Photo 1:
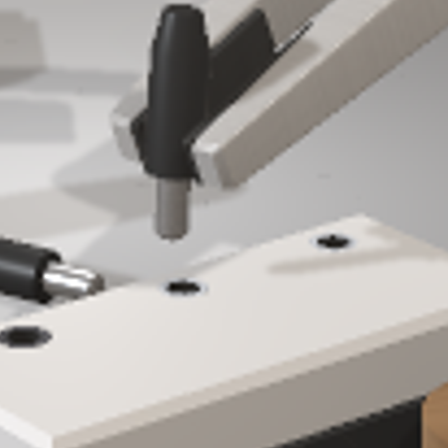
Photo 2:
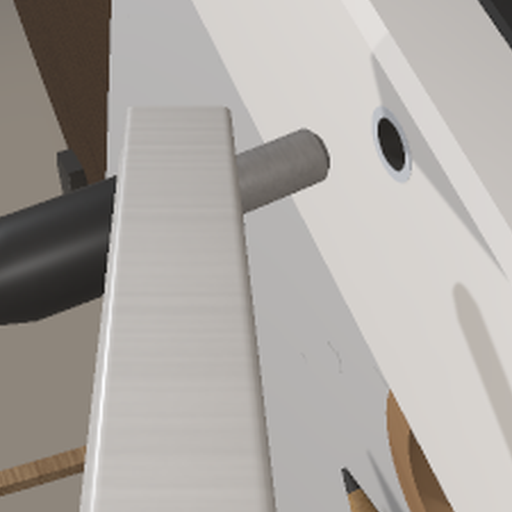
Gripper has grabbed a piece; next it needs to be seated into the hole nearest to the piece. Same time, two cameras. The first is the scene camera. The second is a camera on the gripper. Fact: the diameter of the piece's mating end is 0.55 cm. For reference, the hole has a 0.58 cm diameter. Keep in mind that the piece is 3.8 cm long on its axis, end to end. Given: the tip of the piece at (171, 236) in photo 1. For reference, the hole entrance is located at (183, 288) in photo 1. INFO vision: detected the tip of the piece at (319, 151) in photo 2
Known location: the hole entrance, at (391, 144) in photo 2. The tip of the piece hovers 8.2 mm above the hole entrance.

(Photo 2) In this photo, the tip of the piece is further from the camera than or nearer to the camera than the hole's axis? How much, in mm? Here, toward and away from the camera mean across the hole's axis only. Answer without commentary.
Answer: Nearer, 2.1 mm
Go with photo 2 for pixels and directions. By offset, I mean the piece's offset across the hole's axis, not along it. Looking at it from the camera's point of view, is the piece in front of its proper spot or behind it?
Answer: front
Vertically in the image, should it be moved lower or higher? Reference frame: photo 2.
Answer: Lower
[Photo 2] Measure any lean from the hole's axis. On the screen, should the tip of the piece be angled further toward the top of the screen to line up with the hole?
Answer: No
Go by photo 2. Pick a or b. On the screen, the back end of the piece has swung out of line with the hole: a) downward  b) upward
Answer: a
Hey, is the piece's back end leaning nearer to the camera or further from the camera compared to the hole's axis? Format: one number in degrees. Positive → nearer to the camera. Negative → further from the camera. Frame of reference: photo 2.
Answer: 3
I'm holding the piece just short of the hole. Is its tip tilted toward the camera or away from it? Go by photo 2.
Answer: Away from the camera.
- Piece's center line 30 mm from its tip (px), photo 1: (180, 58)
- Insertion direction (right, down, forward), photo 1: [0.02, 0.98, 0.20]
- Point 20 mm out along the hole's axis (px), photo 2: (206, 205)
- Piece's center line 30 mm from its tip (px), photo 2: (28, 265)
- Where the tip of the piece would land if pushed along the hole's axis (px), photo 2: (394, 127)
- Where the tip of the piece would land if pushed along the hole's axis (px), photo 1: (171, 284)
